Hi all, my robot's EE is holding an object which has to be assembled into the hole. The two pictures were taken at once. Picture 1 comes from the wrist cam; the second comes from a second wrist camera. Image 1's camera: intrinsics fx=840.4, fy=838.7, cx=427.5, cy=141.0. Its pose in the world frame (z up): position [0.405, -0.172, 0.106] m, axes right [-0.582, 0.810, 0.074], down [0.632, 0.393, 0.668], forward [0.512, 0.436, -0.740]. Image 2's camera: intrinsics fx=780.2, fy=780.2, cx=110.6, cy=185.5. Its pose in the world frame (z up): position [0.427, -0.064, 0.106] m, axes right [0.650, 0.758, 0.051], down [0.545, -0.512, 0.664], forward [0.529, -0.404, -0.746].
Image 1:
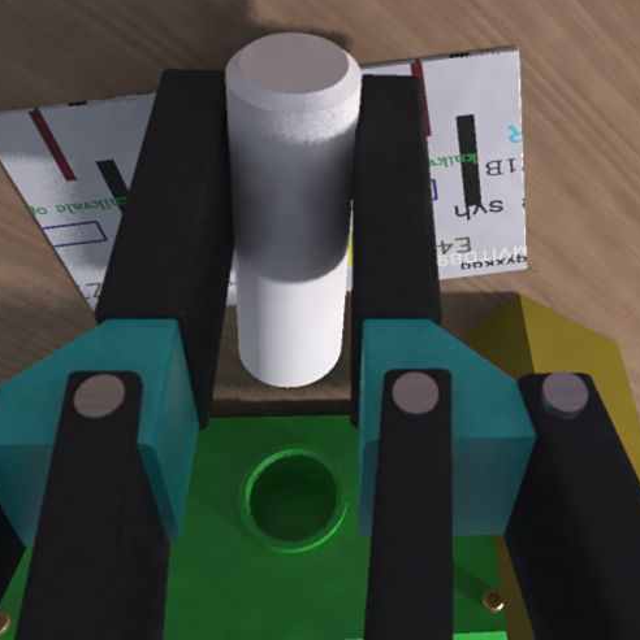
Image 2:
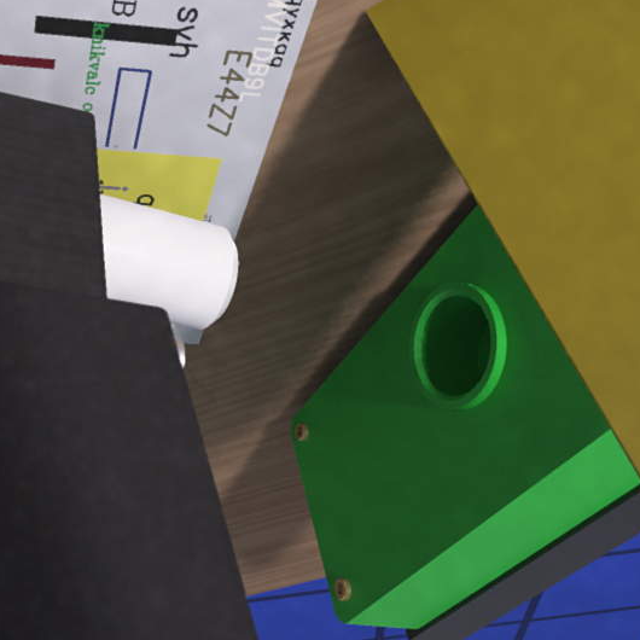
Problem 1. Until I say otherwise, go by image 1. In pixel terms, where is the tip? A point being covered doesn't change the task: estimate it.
[290, 349]
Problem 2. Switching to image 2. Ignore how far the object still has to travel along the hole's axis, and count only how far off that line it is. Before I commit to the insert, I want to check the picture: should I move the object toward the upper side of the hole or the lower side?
Move it toward the lower side in the picture.
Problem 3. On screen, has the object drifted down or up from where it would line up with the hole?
Up
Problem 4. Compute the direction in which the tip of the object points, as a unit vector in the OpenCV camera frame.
[0.94, 0.26, 0.23]
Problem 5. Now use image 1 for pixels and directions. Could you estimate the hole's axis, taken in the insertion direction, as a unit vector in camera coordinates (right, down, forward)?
[-0.09, 0.74, 0.66]
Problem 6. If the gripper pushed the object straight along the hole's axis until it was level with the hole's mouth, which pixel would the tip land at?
[295, 472]
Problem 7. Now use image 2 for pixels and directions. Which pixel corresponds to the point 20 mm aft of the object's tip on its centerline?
[108, 252]
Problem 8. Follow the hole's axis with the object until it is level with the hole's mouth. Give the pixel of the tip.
[441, 323]
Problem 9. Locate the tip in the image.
[218, 280]
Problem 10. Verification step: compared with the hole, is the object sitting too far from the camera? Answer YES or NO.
YES
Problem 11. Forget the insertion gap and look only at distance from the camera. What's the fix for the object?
Move it toward the camera.
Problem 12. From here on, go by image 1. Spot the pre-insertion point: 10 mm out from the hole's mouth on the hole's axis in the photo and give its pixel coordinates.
[292, 470]
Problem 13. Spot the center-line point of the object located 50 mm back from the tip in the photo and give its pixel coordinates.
[293, 130]
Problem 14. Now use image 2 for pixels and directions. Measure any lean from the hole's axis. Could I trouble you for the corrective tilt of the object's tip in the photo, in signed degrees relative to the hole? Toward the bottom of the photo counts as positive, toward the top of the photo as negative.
-3°
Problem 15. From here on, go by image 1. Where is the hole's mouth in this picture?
[293, 493]
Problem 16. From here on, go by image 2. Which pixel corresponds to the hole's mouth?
[449, 344]
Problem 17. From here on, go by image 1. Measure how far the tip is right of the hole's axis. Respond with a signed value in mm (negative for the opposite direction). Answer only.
1
